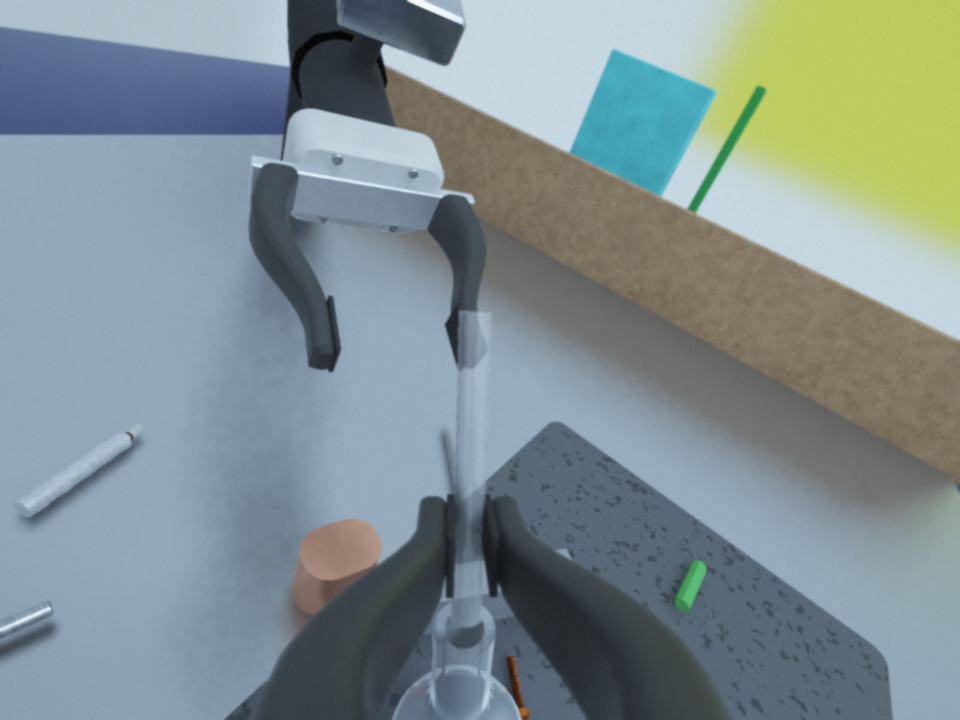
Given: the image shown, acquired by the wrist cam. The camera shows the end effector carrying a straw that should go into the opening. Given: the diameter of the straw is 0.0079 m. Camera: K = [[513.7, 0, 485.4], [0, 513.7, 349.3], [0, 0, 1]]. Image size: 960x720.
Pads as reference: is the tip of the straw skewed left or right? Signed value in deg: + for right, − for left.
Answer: 0
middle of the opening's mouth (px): [464, 628]
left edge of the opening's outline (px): [443, 627]
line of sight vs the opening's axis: 33 degrees
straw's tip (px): [465, 618]
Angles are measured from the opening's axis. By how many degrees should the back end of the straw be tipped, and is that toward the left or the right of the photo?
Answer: 2°, toward the right.
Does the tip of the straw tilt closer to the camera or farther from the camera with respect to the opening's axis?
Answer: closer
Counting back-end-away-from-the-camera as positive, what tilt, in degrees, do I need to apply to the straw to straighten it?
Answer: -23 degrees
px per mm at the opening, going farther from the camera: 3.6
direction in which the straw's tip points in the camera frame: [-0.03, 0.99, 0.10]
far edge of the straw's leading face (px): [466, 609]
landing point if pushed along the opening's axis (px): [465, 628]
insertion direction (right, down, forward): [-0.06, 0.88, 0.48]
